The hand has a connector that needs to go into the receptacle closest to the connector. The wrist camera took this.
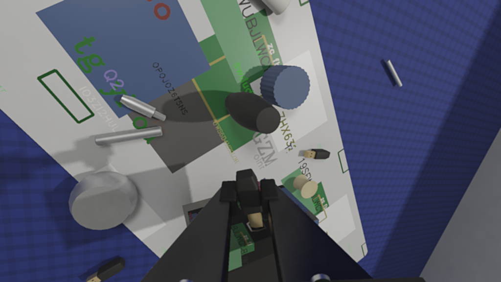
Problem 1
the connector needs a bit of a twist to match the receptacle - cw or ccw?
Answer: ccw

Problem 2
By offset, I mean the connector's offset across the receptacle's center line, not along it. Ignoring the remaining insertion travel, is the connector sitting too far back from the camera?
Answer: No.

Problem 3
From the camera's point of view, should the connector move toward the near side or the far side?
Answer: Toward the far side.

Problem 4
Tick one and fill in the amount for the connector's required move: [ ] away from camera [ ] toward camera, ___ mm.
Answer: Away from camera, 2.6 mm

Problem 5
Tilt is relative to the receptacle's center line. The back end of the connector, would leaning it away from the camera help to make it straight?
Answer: Yes

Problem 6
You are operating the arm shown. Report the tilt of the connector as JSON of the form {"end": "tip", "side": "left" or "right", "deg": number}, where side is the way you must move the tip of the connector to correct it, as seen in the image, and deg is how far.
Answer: {"end": "tip", "side": "left", "deg": 9}

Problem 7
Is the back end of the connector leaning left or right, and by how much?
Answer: Left, 9°
